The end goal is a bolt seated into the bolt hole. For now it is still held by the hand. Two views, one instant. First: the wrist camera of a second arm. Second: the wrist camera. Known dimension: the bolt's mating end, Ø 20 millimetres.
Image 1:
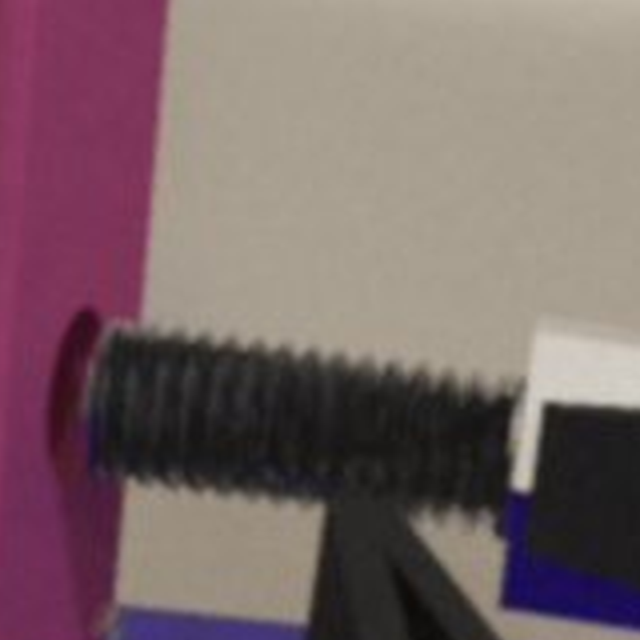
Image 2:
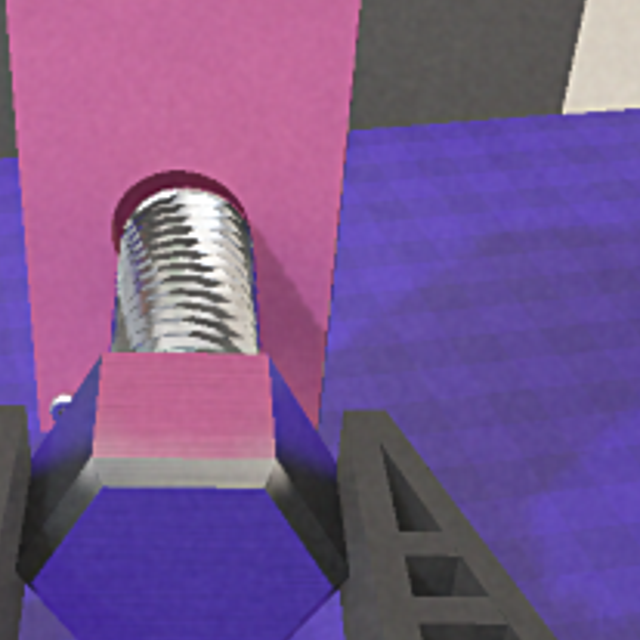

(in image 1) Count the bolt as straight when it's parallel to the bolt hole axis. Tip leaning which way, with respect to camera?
Toward the camera.
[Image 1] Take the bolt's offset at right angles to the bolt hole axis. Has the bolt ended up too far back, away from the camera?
Yes
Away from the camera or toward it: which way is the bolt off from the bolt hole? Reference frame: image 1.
away
